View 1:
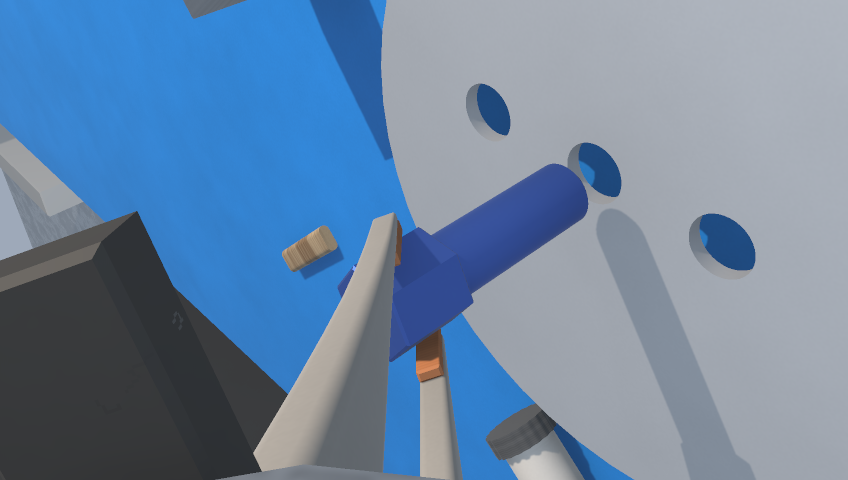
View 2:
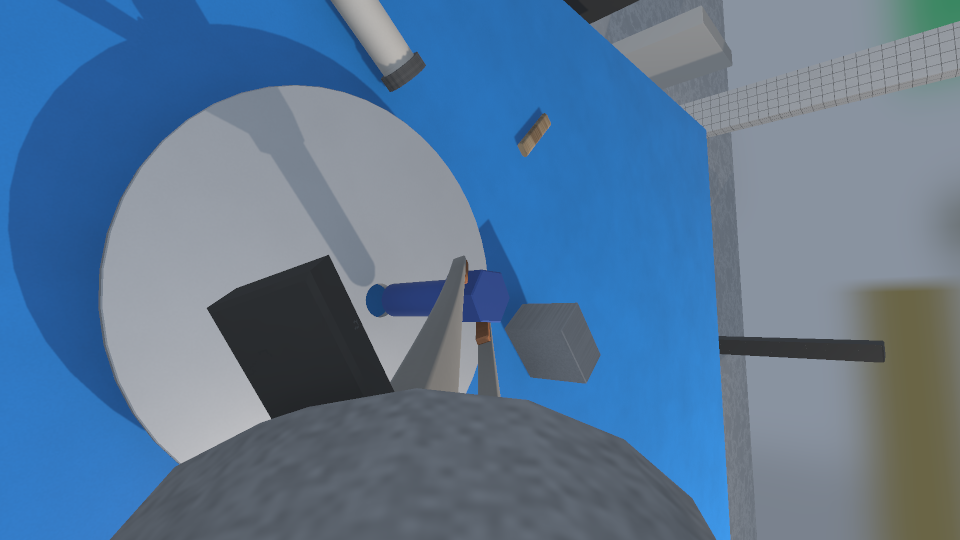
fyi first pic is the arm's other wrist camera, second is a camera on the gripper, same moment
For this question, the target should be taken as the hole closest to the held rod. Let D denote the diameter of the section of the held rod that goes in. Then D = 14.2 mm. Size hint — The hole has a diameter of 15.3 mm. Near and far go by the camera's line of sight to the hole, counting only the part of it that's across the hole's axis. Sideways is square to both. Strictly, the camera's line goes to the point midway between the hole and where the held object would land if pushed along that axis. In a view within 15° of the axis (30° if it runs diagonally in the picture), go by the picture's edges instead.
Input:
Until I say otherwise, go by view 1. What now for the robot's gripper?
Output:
It's lined up and straight, so guide it straight in.
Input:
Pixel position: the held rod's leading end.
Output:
[566, 190]
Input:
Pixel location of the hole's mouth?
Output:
[593, 173]
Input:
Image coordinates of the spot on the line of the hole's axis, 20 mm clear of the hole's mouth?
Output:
[535, 211]
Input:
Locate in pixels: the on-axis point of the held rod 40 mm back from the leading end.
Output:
[435, 274]
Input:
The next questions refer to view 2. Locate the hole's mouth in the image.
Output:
[380, 300]
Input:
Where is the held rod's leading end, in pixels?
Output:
[393, 300]
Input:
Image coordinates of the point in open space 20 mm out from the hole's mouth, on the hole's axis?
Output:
[408, 299]
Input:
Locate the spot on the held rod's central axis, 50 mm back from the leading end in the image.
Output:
[478, 296]
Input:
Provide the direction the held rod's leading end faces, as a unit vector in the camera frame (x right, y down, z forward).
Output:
[-0.74, 0.07, 0.67]
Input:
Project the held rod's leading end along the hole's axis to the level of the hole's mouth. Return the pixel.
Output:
[380, 300]
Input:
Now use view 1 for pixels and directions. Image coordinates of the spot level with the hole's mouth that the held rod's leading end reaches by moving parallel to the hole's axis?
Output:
[593, 173]
